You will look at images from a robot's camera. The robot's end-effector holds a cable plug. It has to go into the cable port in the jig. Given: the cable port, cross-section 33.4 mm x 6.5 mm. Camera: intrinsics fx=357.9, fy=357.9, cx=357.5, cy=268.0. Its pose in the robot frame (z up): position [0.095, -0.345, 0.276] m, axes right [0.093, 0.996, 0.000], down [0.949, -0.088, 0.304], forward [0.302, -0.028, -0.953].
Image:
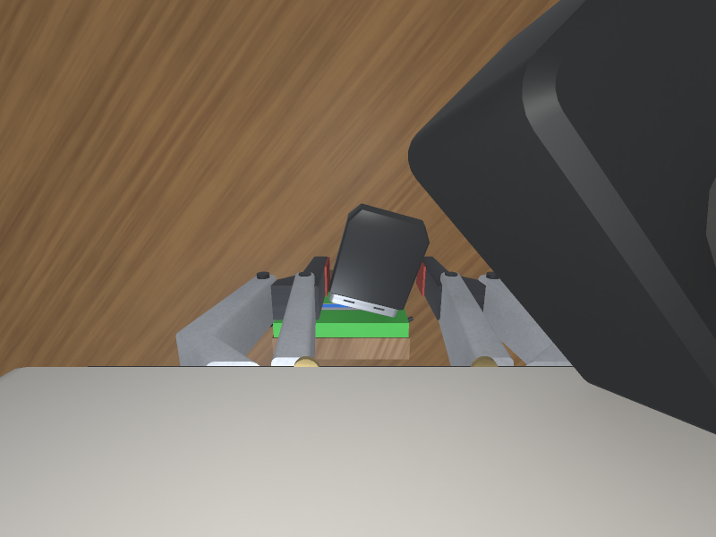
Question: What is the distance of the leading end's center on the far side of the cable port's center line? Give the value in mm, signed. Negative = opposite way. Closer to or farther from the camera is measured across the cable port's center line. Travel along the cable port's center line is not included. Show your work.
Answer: Leading end at (362, 306), cable port at (342, 306)
Gap along the axis ≈ 4.7 mm
Pushed straight in, it lands at (362, 315)
Its miss has a component of 9.1 px nearer to the camera
Scale that way ≈ 0.84 px/mm
Offset = 9.1 / 0.84 = 10.8 mm
So: -10.8
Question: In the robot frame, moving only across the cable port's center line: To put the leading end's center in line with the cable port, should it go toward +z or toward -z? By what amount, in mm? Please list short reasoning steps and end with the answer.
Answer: Move to the right ≈ -9.9 mm, along [0.09, 1.00, -0.02]
Move further from the camera ≈ 10.9 mm, along [0.00, -0.02, -1.00]
z: -9.9 × -0.02 + 10.9 × -1.0 = -10.7 mm
So: -z, 10.7 mm
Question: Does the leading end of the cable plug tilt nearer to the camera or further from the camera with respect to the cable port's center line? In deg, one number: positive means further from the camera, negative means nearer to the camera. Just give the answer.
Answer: +9
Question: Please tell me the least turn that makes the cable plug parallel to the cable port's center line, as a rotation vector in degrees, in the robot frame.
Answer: [-1, -8, 15]
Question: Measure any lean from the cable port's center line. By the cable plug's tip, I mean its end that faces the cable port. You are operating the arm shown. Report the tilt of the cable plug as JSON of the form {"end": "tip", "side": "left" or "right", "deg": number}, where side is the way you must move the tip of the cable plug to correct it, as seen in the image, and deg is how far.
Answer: {"end": "tip", "side": "right", "deg": 15}
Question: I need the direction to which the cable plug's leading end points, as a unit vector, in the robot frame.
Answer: [0.93, -0.35, -0.14]
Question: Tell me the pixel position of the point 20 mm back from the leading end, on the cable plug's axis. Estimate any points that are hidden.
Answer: (374, 270)
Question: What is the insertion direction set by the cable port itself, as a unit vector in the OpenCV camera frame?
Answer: [0.00, 0.95, 0.30]
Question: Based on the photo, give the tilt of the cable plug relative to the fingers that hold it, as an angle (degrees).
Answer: 81 degrees
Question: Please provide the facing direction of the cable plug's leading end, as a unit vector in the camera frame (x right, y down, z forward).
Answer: [-0.26, 0.87, 0.43]
